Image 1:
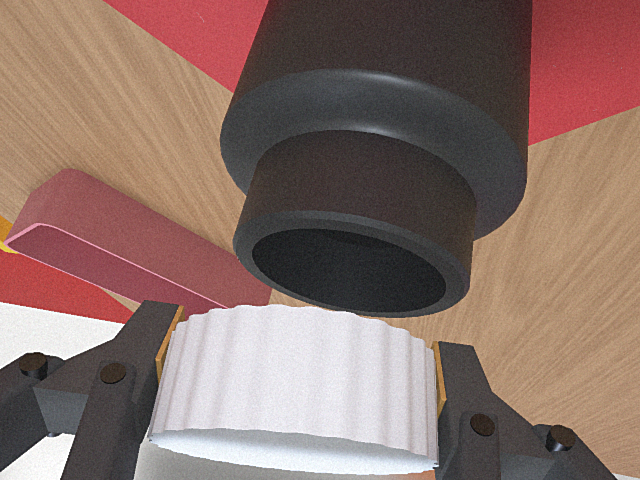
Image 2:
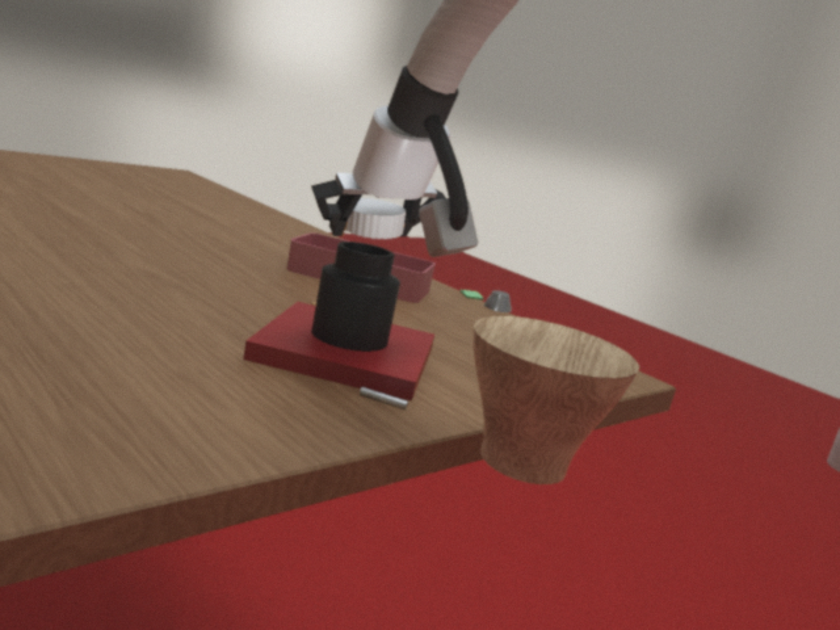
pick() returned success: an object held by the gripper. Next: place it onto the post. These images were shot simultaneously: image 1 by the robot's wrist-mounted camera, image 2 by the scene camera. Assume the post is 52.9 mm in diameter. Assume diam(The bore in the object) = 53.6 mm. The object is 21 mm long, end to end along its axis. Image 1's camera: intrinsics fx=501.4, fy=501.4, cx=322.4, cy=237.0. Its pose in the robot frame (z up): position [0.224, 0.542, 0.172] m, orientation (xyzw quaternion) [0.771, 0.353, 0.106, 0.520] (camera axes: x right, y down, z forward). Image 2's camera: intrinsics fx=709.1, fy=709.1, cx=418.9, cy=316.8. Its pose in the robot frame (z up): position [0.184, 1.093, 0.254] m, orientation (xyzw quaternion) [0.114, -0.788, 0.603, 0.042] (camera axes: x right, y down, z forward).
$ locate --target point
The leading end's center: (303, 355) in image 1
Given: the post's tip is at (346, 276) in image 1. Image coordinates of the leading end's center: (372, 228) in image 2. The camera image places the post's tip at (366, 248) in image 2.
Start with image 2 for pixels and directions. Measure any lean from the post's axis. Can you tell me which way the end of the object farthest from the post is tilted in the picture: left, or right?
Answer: Left

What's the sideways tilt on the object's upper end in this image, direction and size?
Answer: Left, 4°

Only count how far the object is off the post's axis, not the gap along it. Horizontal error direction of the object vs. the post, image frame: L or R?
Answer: R

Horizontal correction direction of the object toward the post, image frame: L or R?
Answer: L

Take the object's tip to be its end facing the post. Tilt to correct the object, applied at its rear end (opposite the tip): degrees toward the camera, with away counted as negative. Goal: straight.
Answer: -7°

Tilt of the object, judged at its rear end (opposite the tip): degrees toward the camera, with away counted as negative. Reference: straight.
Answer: 7°

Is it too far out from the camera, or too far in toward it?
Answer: Too far out from the camera, 9.4 mm.

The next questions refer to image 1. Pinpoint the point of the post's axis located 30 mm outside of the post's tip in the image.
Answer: (318, 415)

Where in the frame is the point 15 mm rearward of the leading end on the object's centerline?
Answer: (295, 426)

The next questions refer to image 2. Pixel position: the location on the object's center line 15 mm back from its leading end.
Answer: (373, 212)

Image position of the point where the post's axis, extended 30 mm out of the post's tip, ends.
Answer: (372, 216)

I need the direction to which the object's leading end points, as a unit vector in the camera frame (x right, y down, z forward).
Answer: [-0.14, 0.91, 0.39]

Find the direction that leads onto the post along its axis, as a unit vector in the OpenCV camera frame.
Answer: [-0.20, 0.94, 0.27]

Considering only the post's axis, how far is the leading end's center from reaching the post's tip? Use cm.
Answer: 1.75 cm

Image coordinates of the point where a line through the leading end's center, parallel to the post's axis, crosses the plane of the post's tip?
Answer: (368, 247)

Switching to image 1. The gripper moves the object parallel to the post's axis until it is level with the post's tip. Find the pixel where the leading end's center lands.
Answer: (319, 283)

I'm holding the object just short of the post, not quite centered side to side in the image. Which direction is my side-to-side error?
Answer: Leftward.
